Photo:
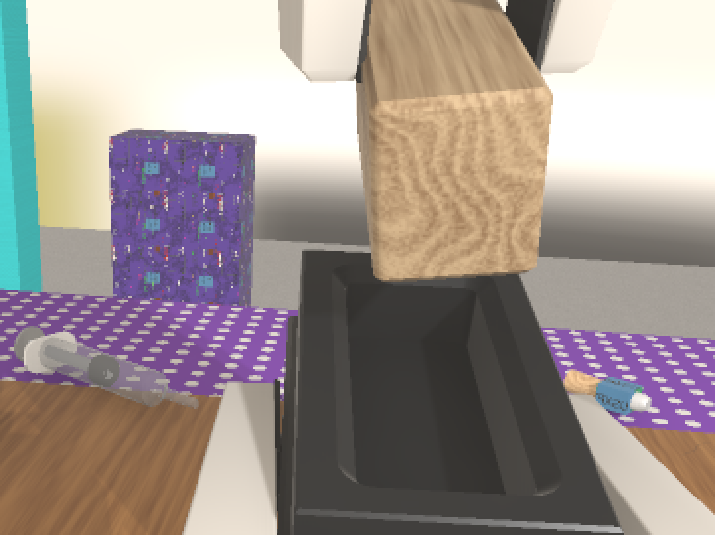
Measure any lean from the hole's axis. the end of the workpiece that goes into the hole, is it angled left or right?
right
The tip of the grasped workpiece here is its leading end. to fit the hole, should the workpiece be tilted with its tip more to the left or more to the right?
left
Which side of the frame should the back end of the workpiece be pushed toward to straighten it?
Right
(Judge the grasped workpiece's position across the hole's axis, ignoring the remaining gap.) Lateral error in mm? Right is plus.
-2.3 mm
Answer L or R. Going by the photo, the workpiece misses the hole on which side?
L
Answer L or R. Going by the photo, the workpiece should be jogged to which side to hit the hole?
R
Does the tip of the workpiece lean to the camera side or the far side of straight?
It leans to the far side, by 5°.
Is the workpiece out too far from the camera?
Yes
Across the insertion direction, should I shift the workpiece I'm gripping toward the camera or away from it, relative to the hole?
I should shift it toward the camera.
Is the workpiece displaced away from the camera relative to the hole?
Yes
